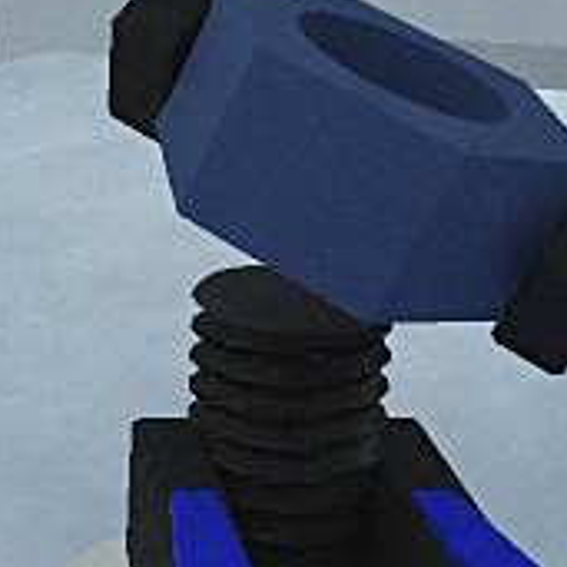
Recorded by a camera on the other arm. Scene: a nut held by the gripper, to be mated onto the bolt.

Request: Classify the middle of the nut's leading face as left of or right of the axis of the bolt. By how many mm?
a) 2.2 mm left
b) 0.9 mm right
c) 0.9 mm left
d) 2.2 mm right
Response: d
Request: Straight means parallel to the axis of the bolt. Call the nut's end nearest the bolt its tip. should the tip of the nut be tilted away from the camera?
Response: no
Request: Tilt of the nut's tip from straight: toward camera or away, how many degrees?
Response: Away, 9°
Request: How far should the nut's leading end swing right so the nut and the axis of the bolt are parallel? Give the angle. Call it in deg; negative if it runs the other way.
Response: 23
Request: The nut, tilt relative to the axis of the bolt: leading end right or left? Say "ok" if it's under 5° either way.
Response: left
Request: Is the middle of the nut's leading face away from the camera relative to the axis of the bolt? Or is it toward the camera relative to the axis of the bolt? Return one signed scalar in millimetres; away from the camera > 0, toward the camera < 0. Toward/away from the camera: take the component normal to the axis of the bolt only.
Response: -4.5
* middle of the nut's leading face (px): (319, 220)
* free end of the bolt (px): (291, 290)
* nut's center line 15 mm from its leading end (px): (392, 84)
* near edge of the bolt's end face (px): (289, 317)
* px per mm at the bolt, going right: 10.3
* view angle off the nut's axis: 69°
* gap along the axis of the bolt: 8.4 mm
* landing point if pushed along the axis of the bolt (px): (314, 305)
